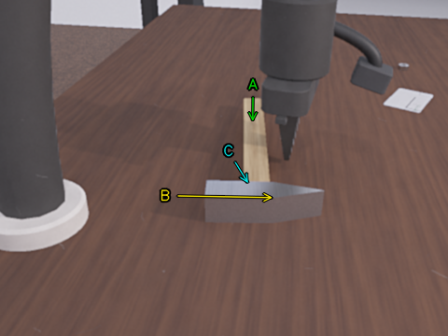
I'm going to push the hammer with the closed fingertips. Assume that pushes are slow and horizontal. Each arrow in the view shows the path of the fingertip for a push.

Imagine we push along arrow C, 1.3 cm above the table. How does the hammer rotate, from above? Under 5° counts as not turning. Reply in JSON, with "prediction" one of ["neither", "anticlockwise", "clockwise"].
{"prediction": "clockwise"}
